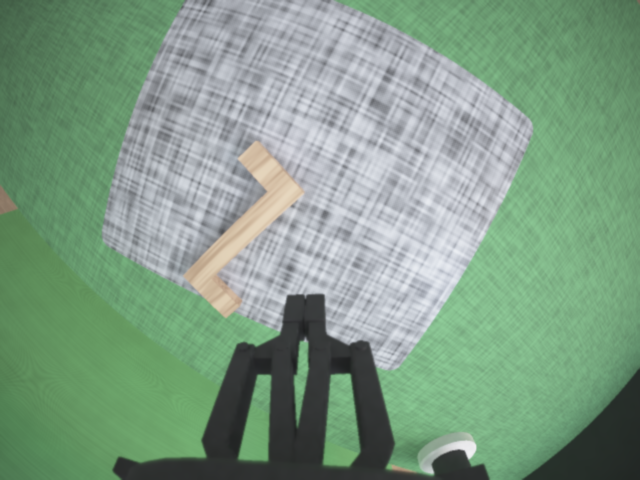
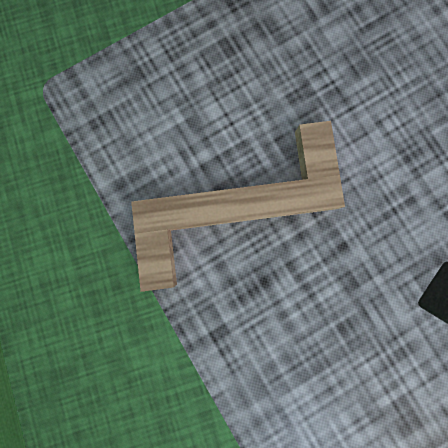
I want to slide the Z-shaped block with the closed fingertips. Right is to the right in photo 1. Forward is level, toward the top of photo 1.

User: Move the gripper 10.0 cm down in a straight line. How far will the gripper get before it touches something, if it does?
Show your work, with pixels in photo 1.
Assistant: Path of the gripper's tip: (306, 304) to (312, 244)
Height above the table: 11.2 cm to 1.3 cm
Nothing is in the way.
Answer: All the way
